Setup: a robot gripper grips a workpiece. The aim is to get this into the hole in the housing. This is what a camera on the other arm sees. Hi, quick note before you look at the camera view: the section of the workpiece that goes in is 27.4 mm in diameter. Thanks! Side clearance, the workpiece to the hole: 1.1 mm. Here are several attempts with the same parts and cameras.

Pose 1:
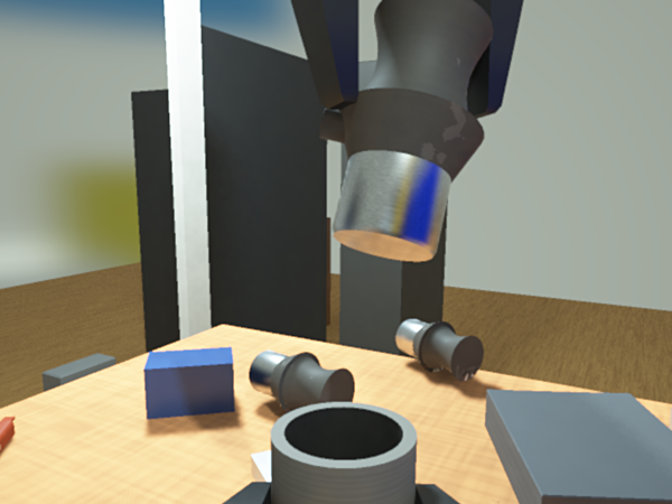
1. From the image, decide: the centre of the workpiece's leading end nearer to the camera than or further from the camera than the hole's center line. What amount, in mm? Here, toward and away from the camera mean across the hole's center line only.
12 mm further

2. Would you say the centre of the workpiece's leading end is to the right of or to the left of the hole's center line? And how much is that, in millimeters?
9 mm right

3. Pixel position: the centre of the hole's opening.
(343, 430)

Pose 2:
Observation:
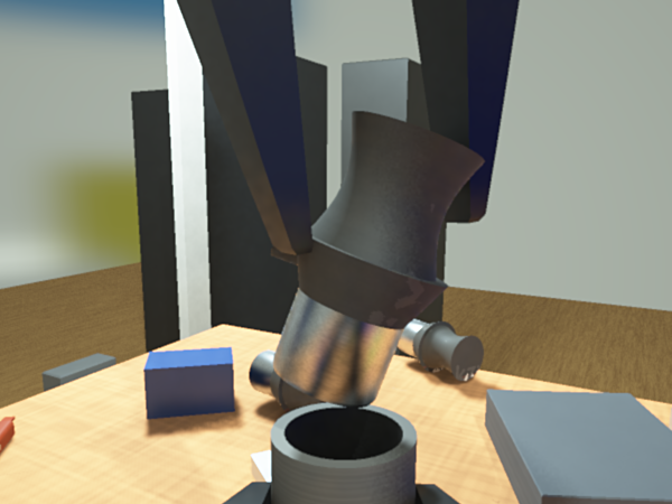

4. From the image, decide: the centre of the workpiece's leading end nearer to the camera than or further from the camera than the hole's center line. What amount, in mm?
2 mm further

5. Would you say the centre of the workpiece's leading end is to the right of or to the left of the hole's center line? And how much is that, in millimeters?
5 mm left

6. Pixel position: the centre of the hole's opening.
(343, 430)

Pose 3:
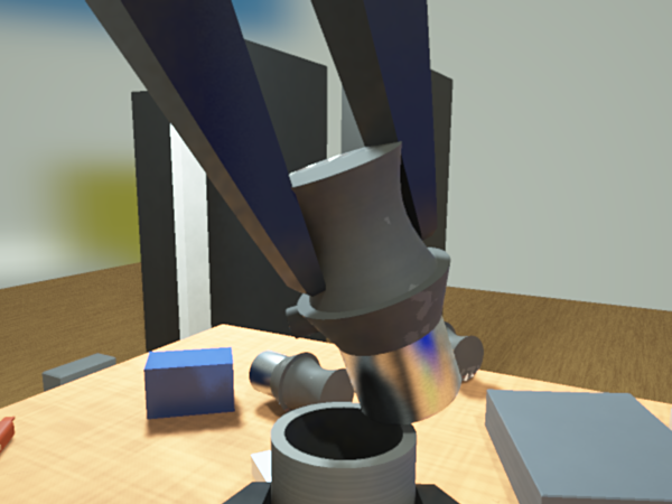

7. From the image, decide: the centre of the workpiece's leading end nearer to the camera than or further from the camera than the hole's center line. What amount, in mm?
11 mm further

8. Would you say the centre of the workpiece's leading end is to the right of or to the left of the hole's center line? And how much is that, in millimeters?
17 mm right

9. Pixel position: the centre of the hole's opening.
(343, 430)

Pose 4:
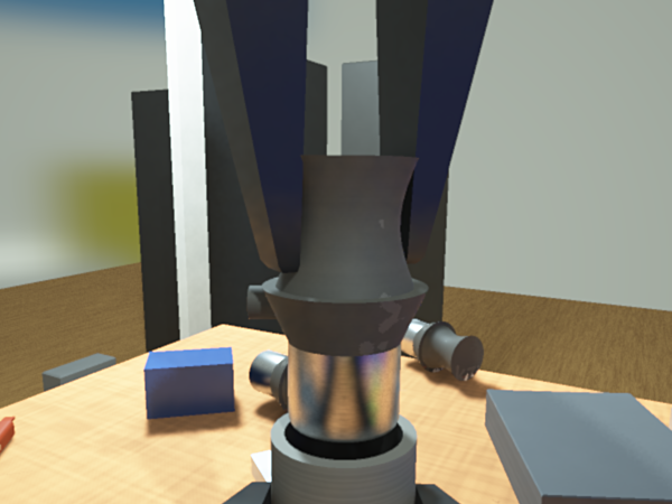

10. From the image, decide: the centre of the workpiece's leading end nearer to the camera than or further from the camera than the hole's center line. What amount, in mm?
0 mm

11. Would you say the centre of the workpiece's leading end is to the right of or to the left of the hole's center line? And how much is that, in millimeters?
0 mm

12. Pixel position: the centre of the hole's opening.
(343, 430)

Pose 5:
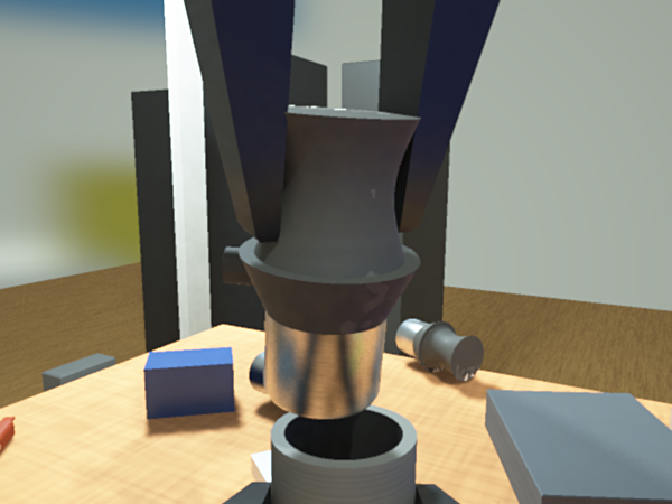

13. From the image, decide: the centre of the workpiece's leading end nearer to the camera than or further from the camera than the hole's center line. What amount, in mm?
4 mm nearer

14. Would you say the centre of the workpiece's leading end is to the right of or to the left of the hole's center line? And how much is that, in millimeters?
5 mm left

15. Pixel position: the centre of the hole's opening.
(343, 430)
